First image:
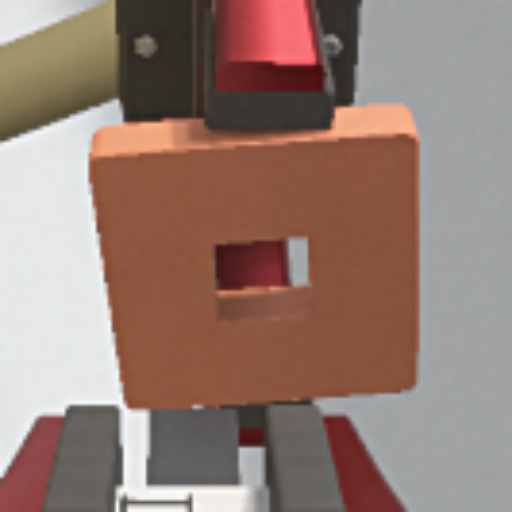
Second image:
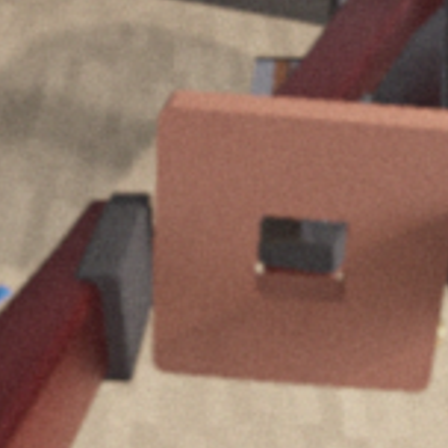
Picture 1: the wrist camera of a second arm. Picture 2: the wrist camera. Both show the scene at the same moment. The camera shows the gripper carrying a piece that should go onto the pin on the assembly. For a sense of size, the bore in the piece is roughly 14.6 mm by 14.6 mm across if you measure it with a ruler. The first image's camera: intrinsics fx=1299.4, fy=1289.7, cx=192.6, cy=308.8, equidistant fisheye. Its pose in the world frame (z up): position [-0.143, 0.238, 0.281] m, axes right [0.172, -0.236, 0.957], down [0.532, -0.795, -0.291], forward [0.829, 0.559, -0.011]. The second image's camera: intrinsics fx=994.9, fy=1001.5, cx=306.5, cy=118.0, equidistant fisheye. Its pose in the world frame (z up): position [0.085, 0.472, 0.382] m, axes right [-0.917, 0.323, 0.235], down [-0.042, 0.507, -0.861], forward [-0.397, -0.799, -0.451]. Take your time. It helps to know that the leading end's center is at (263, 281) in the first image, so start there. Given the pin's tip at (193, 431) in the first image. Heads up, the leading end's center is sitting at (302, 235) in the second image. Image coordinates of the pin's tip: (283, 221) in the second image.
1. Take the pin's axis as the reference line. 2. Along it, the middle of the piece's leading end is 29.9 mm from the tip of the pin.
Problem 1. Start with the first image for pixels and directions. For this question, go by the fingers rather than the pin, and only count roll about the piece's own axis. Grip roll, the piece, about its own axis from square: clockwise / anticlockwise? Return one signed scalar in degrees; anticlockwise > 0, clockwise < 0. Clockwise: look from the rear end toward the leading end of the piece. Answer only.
-5
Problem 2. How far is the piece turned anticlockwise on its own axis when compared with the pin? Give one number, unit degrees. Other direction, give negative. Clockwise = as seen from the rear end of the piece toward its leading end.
-5
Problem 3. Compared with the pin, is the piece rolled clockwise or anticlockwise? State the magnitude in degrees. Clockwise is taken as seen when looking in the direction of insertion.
Clockwise, 5 degrees
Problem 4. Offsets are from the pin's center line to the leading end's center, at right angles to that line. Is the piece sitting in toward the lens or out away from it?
in
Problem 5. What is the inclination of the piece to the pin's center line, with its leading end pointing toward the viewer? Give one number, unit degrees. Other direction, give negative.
1
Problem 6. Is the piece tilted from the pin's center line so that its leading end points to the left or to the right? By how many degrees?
0 degrees
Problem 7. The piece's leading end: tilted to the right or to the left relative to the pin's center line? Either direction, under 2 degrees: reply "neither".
neither
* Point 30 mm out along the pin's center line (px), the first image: (193, 301)
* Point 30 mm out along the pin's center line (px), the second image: (280, 292)
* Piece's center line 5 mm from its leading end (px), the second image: (302, 248)
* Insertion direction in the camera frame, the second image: [-0.01, -0.31, 0.95]
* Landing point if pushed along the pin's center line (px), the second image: (301, 171)
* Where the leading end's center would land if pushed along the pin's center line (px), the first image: (272, 410)
